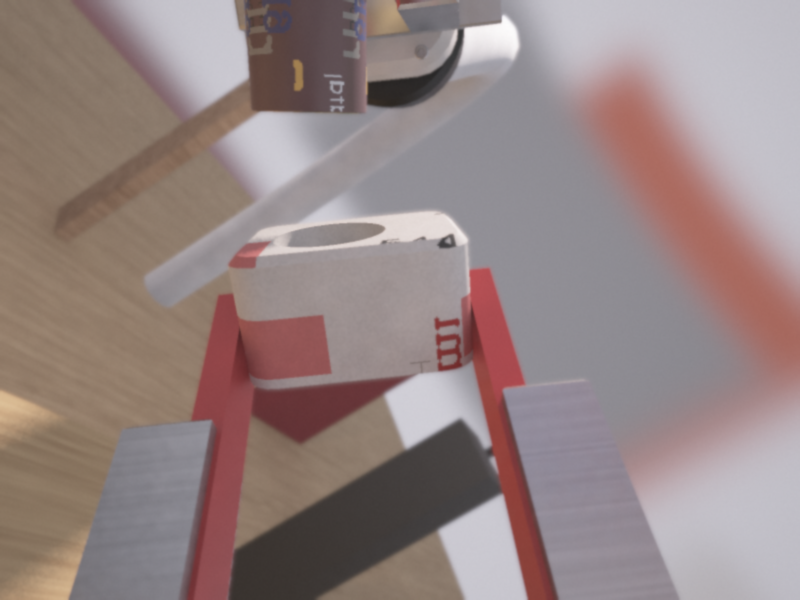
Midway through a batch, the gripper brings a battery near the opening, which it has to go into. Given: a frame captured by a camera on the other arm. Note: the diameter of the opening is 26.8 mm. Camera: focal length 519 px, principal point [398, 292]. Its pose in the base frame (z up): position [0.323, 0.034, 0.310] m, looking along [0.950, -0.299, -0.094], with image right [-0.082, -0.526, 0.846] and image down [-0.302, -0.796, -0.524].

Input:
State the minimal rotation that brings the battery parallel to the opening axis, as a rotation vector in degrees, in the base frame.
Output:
[-6, 1, -1]
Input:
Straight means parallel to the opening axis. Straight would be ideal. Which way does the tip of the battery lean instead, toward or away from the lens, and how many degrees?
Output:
Away from the lens, 1.7°
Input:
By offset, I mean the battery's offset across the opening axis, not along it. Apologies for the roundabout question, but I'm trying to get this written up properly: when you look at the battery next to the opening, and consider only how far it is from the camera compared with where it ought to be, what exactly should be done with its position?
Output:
Move it closer to the camera
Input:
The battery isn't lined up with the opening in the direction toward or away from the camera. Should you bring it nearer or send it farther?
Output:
Nearer
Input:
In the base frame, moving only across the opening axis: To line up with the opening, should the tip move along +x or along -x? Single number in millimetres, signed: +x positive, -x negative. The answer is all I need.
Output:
-5
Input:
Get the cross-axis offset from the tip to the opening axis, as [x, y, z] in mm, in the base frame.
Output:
[-4.7, -0.6, 1.1]
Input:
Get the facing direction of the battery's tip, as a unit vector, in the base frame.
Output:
[0.02, -0.84, -0.54]
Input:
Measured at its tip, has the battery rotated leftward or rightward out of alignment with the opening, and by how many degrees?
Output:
Leftward, 6.2°
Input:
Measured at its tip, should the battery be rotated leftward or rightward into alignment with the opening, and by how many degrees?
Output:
Rightward, 6.2°
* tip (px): [309, 113]
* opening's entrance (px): [329, 233]
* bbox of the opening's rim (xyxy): [272, 222, 385, 247]
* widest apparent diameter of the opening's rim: 113 px
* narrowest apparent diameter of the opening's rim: 21 px
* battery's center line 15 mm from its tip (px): [307, 41]
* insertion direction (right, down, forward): [0.09, 0.95, 0.31]
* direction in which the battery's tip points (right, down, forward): [-0.02, 0.95, 0.32]
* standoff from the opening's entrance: 27 mm
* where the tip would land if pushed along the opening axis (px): [325, 230]
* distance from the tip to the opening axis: 5 mm
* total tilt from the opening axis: 6.4°
